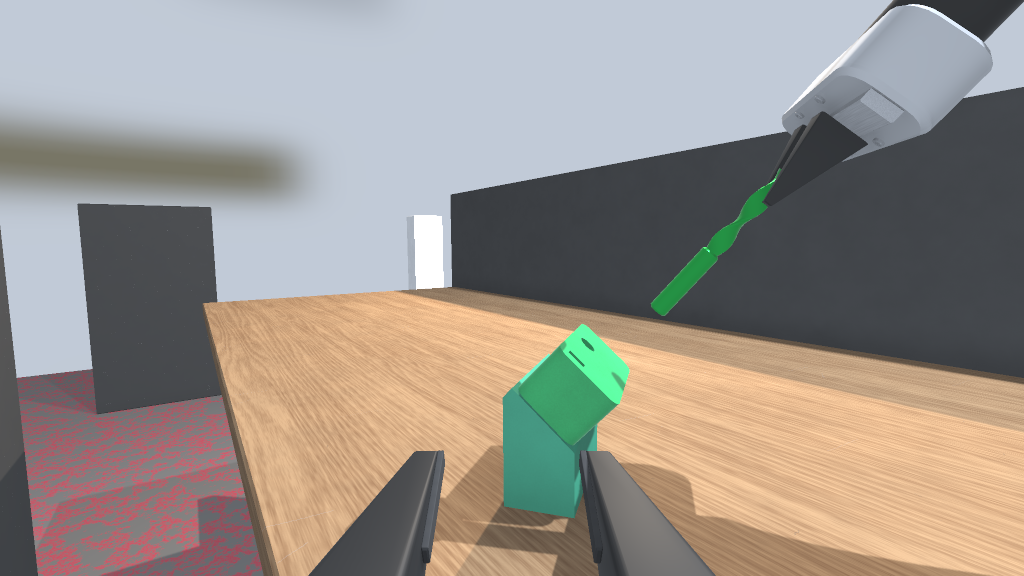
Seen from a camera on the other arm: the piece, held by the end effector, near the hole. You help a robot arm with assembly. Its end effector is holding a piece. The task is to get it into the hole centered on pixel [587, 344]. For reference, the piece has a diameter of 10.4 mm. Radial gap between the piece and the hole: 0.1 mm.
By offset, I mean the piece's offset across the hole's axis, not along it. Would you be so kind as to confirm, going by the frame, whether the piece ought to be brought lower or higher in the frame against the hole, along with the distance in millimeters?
Higher, 14 mm

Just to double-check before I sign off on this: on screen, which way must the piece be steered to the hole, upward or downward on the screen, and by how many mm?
Upward, 14 mm

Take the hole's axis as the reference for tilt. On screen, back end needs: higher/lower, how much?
Lower, 3°

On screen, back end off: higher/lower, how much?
Higher, 3°
